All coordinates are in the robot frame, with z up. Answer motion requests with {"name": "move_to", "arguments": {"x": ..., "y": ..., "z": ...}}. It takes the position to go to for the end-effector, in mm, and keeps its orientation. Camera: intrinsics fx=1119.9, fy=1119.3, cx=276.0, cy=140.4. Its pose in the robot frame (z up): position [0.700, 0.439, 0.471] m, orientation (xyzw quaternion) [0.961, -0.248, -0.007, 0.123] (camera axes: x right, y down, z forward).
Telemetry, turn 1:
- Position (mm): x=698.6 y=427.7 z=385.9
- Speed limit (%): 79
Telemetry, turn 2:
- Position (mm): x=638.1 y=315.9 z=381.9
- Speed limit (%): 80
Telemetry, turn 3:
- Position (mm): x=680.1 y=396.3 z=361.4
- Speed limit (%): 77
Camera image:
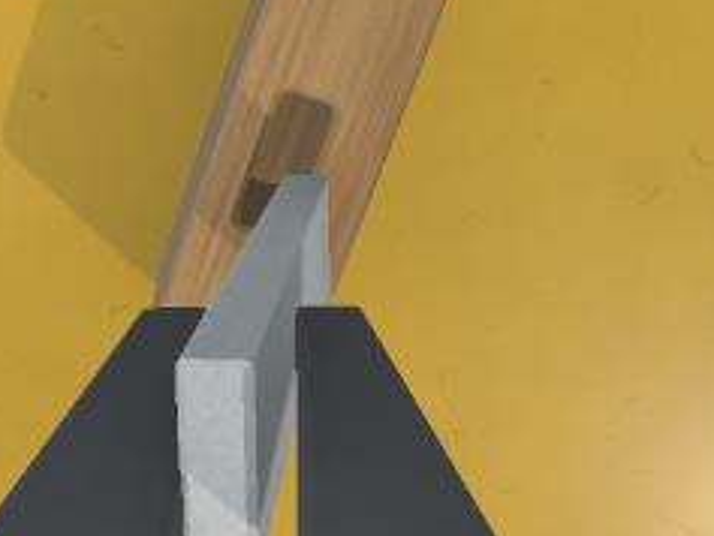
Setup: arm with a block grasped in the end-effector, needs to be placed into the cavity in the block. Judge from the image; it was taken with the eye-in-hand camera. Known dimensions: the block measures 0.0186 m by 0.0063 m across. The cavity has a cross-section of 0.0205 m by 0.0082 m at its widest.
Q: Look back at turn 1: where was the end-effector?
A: x=698.6 y=427.7 z=385.9
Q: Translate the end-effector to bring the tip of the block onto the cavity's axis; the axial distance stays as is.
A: {"name": "move_to", "arguments": {"x": 682.3, "y": 406.2, "z": 361.4}}
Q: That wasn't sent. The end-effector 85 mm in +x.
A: {"name": "move_to", "arguments": {"x": 765.1, "y": 396.3, "z": 361.4}}
